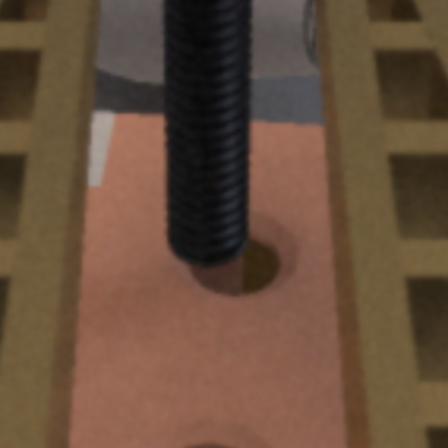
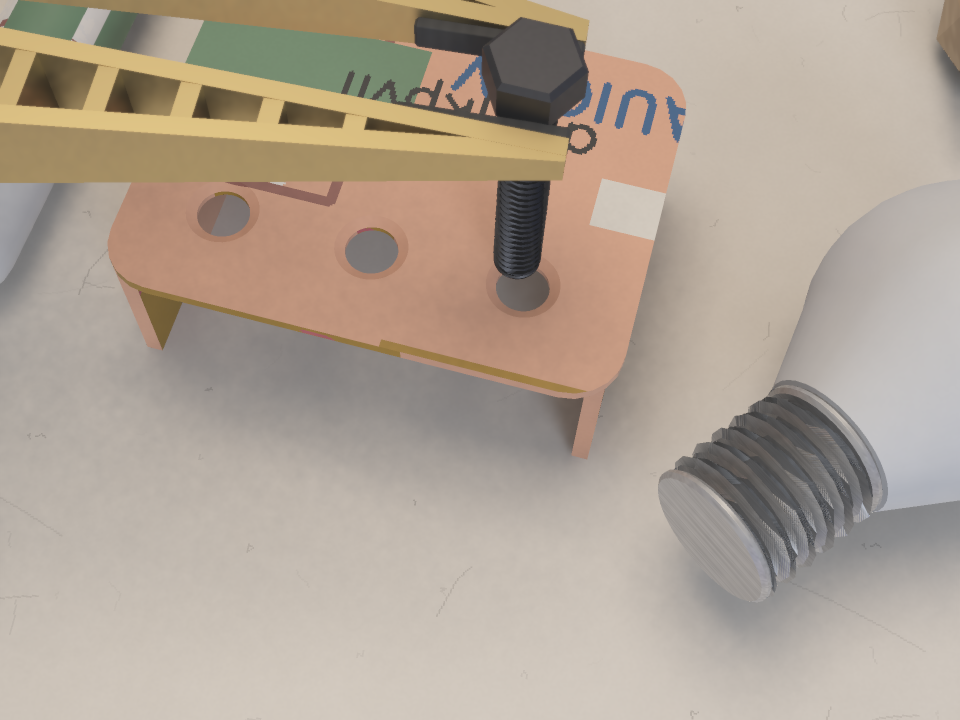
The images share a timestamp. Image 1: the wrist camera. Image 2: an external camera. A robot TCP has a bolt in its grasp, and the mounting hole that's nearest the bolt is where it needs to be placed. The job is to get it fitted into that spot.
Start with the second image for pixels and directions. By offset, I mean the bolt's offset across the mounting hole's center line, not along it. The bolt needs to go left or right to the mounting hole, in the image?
Right
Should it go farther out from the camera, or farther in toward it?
Farther in toward the camera, 2.7 mm.
